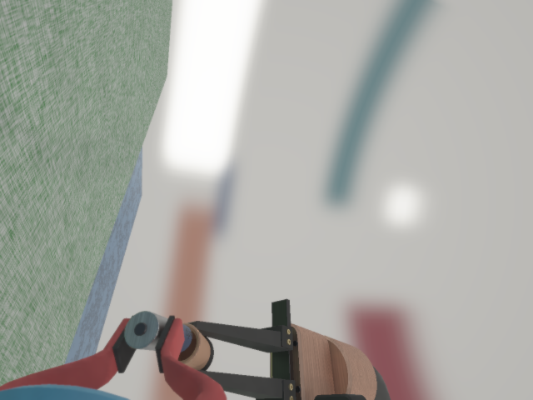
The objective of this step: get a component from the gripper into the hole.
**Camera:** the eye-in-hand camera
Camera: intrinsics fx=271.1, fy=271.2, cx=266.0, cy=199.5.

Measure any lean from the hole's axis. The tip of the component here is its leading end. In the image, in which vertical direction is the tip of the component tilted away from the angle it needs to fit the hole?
Up
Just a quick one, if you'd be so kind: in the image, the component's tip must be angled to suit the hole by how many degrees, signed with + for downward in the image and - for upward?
+7°
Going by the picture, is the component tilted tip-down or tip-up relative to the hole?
tip-up
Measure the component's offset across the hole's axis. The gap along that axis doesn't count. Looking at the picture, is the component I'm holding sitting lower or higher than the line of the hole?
higher
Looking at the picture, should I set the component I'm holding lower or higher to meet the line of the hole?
lower
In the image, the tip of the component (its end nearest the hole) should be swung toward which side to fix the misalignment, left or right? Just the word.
left
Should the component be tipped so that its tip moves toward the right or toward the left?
Its tip should move toward the left.
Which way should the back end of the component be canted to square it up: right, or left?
It should be canted right.
